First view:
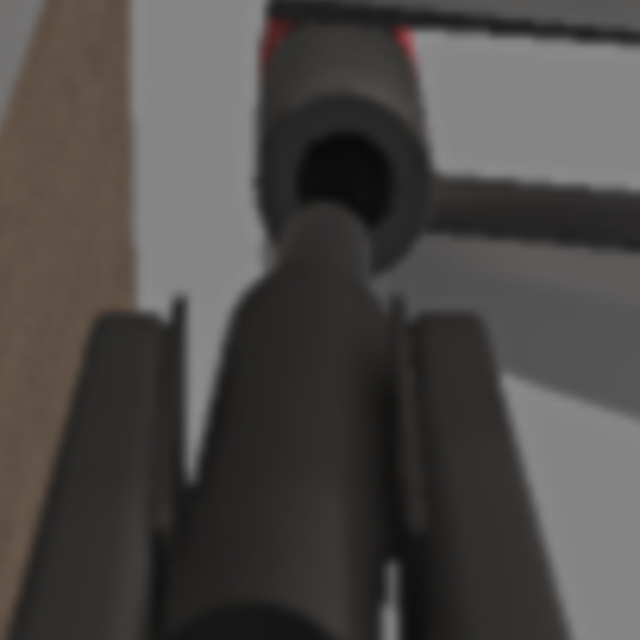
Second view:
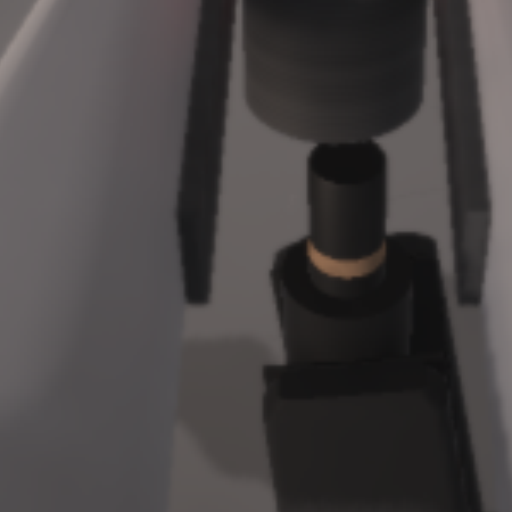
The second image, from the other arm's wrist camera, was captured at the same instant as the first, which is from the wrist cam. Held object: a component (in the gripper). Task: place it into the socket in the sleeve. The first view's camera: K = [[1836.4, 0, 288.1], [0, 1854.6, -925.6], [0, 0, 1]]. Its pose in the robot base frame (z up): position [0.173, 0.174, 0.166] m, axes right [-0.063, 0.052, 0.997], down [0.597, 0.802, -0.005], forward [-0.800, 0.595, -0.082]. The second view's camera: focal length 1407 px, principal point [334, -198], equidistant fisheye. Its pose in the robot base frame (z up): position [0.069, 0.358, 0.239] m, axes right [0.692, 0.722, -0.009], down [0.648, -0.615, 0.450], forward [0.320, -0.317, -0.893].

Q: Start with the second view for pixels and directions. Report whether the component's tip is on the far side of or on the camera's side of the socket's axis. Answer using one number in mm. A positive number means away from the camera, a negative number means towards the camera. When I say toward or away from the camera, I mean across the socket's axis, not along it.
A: 1
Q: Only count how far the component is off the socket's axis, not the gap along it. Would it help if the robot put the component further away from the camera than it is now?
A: No
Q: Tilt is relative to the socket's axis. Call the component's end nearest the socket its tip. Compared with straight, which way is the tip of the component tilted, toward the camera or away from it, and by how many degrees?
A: Toward the camera, 5°
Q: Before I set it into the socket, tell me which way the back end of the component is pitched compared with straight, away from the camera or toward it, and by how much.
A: Away from the camera by 5°
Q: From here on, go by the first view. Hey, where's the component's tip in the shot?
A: [325, 251]
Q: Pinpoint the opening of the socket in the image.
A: [344, 185]
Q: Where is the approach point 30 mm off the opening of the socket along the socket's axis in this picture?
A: [361, 445]
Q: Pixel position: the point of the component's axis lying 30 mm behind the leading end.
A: [282, 556]
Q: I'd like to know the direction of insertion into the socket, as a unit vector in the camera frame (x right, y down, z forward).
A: [0.00, 0.13, 0.99]
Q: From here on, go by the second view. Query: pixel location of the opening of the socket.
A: [334, 95]
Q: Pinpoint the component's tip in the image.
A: [347, 159]
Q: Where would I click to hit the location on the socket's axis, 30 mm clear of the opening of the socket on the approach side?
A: [332, 383]
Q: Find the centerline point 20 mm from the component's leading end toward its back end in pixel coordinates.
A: [347, 330]
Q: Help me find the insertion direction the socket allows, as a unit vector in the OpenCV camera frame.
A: [0.01, -0.93, -0.38]
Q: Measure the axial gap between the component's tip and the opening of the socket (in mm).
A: 7 mm
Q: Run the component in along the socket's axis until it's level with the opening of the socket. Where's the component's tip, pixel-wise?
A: [348, 84]
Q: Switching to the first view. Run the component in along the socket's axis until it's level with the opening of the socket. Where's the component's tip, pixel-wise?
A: [323, 201]
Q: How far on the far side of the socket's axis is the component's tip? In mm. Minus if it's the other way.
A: 1
